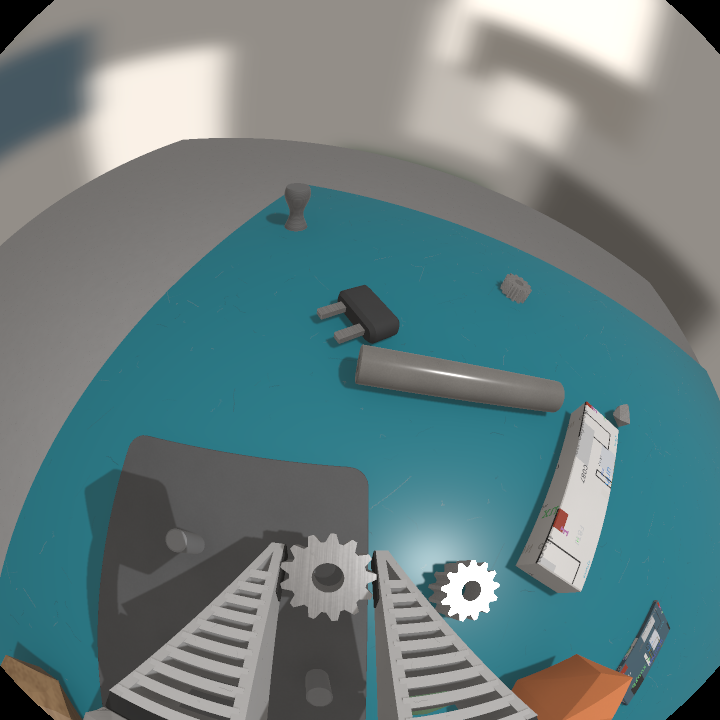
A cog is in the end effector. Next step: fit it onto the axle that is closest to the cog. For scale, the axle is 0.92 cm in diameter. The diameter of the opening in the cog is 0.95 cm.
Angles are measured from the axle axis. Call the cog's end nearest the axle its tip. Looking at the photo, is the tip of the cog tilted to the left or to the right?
To the right.
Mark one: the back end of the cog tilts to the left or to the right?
left
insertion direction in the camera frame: [-0.16, 0.61, 0.78]
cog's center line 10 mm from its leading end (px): (328, 576)
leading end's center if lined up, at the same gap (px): (322, 565)
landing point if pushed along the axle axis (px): (327, 572)
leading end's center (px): (328, 573)
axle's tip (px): (322, 565)
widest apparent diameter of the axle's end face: 23 px
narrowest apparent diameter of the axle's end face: 21 px
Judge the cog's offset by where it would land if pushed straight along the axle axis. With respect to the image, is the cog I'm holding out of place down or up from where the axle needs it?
down
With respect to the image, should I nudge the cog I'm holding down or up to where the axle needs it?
up
